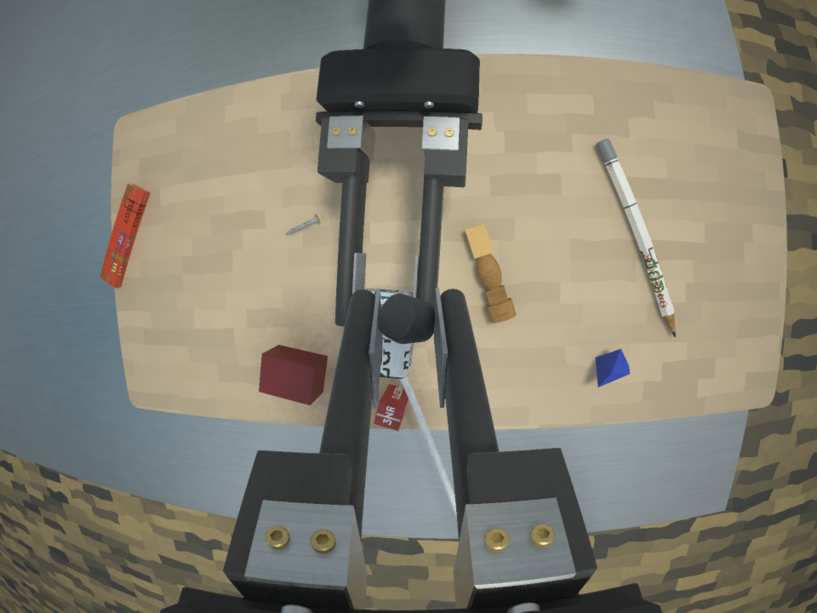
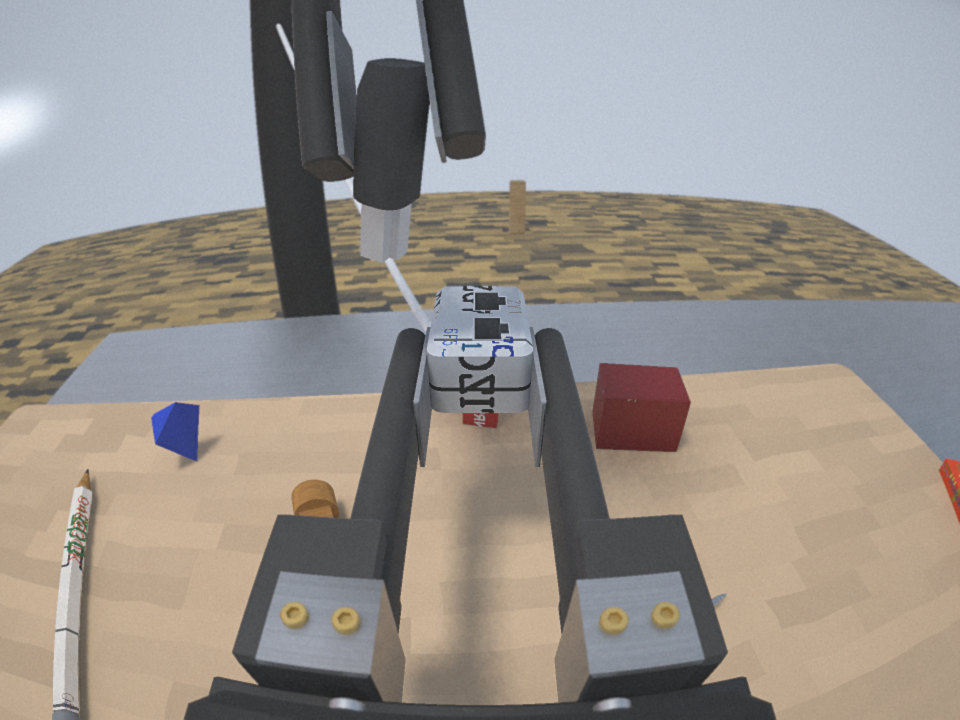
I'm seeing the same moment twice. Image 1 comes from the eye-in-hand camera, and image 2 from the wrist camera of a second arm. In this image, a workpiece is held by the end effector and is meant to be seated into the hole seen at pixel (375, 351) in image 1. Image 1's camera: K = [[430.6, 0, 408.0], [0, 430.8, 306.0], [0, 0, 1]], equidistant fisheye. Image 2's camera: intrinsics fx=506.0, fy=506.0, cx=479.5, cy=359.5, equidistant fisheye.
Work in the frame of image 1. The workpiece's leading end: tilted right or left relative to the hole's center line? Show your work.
Leading end at [428, 321]
30 mm back along its center line: [410, 319]
If it were straight, that would be at [421, 334]
The difference has a component of 11.5 px left
At about 2.87 px/mm, that's 11.5 / 2.87 = 4.0 mm
Its back end leans asin(4.0 / 30) = 8° that way, so its leading end points right
So: Right
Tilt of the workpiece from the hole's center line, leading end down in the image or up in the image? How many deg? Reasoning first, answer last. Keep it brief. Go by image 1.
Leading end at [428, 321]
30 mm back along its center line: [410, 319]
If it were straight, that would be at [421, 334]
The difference has a component of 13.9 px up in the image
At about 2.85 px/mm, that's 13.9 / 2.85 = 4.9 mm
Its back end leans asin(4.9 / 30) = 9° that way, so its leading end points down in the image
So: Down, 9°
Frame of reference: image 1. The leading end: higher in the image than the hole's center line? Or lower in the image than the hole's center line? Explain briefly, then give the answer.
Leading end at [428, 321], hole at [375, 351]
Gap along the axis ≈ 24.6 mm
Pushed straight in, it lands at [432, 313]
Its miss has a component of 39.4 px up in the image
Scale that way ≈ 2.06 px/mm
Offset = 39.4 / 2.06 = 19.1 mm
So: Higher
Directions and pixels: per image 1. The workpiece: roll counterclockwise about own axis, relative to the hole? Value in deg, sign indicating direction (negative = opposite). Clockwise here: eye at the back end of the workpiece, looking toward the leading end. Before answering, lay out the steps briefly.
Across its leading end, its midline runs from [421, 333] to [434, 309]
Matched to the hole, that would run from [426, 335] to [429, 307]
So it's rolled about 24° clockwise
So: -24
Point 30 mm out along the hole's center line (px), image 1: [360, 367]
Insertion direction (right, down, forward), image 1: [0.12, -0.11, 0.99]
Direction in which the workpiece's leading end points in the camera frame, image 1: [0.25, 0.06, 0.97]
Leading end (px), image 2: [384, 250]
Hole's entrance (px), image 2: [486, 300]
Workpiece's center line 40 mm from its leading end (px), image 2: [394, 95]
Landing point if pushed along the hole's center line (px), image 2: [391, 334]
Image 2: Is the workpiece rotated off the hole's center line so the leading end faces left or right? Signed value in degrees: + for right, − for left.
-7
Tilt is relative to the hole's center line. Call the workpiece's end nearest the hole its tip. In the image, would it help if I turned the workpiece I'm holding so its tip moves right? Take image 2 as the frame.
Yes
